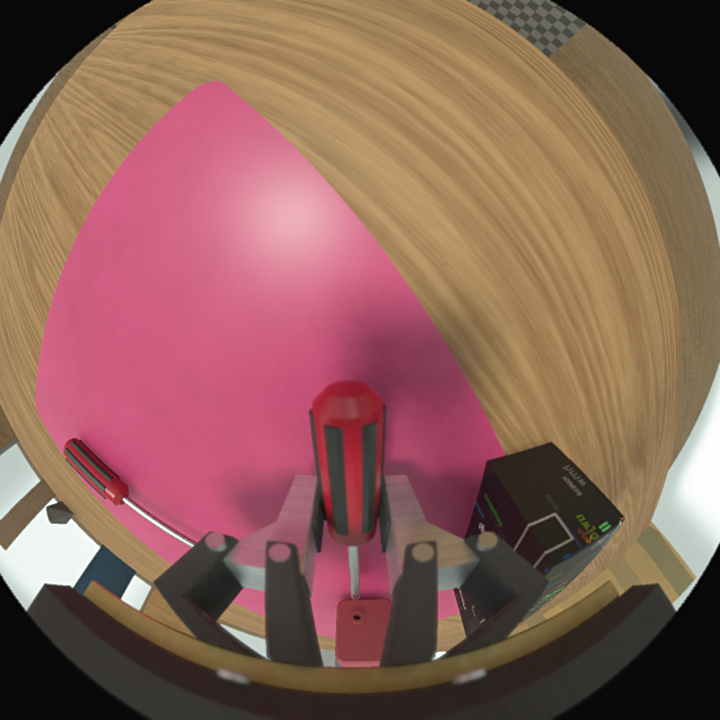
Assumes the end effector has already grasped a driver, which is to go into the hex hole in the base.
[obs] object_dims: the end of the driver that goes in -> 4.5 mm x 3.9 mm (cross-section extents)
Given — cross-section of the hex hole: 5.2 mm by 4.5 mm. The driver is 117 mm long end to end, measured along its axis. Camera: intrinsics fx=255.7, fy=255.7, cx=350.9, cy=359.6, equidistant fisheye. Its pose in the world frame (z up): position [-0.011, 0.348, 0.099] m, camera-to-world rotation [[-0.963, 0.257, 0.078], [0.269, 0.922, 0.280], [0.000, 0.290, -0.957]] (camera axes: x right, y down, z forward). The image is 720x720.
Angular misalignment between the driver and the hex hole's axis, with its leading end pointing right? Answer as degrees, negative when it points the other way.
1.5
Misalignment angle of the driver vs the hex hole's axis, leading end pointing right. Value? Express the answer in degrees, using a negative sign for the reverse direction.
1.5
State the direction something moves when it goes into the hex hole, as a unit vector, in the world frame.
[0.27, 0.96, 0.00]
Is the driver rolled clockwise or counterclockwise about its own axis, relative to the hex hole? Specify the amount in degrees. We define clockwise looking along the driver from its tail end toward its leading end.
Unclear from this view: somewhere between 24.0° clockwise and 15.0° counterclockwise. A closer look or another angle would help.
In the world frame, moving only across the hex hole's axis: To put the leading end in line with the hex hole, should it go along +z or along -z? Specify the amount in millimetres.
+z, 2 mm
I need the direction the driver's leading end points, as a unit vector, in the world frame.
[0.24, 0.97, 0.00]
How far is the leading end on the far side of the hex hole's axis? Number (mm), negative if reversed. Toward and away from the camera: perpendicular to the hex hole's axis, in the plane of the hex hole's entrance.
2
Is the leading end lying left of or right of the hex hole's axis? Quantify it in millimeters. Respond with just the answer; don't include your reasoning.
Left, 1 mm
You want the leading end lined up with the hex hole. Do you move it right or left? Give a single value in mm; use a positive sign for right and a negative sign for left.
1
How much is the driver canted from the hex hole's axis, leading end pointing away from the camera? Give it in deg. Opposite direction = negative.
0.1
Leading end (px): (355, 597)
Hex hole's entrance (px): (357, 617)
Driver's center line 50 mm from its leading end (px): (353, 554)
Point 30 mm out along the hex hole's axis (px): (358, 603)
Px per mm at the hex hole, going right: 1.7
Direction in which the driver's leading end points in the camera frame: [0.03, 0.96, 0.29]
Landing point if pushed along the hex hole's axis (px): (354, 614)
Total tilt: 1.5°
